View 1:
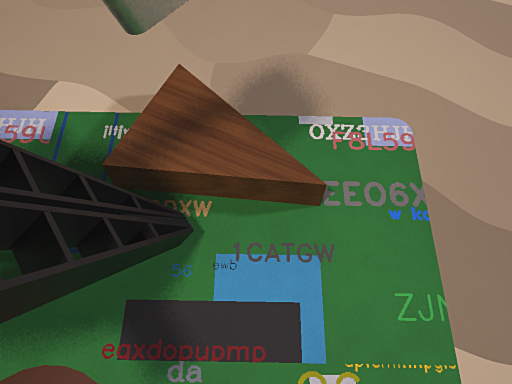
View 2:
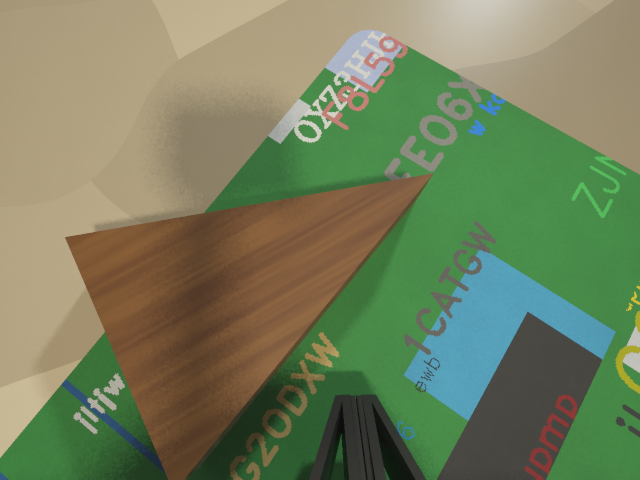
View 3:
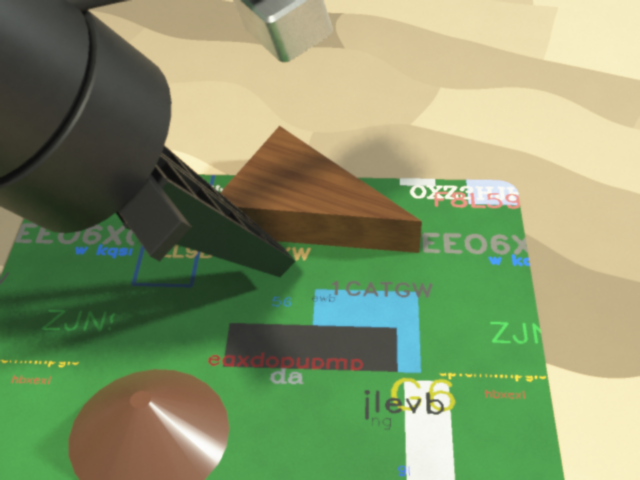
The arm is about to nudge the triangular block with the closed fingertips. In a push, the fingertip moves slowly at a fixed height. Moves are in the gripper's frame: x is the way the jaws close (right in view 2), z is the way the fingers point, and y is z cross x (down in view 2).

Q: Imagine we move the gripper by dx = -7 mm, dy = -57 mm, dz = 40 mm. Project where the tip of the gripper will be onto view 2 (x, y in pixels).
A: (327, 174)

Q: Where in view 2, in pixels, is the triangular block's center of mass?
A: (238, 293)

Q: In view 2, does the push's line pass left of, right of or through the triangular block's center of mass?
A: Right of it

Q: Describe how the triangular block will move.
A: It slides, and turns counterclockwise by about 30° (seen from above).

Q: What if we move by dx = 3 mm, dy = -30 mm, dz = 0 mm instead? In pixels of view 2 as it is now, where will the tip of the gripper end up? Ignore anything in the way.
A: (369, 313)

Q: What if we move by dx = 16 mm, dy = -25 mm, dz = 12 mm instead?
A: (412, 306)

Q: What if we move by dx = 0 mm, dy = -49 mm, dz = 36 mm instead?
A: (349, 201)
